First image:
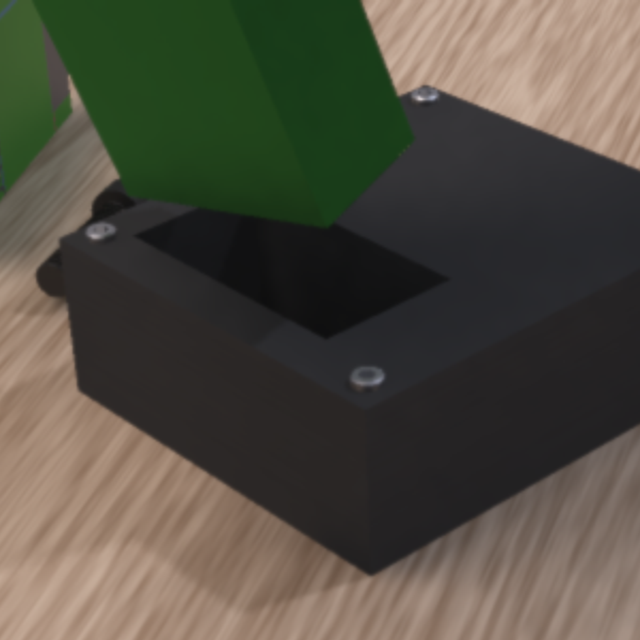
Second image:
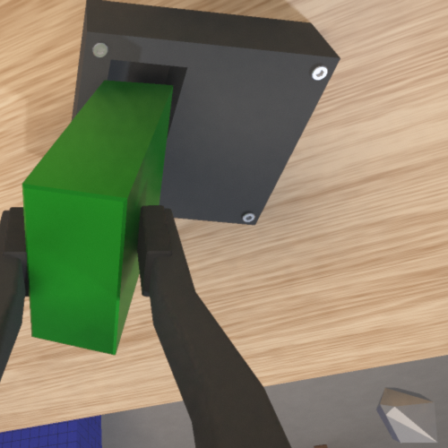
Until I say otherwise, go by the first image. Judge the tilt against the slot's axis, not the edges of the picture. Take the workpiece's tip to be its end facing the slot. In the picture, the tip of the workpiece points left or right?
right
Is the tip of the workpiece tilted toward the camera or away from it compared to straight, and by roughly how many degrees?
Away from the camera, 4°
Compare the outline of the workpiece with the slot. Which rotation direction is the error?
Counterclockwise
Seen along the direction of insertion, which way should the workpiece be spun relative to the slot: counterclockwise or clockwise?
It should be spun clockwise.
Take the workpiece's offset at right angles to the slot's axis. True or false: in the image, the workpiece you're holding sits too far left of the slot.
True
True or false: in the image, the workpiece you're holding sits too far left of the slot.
True
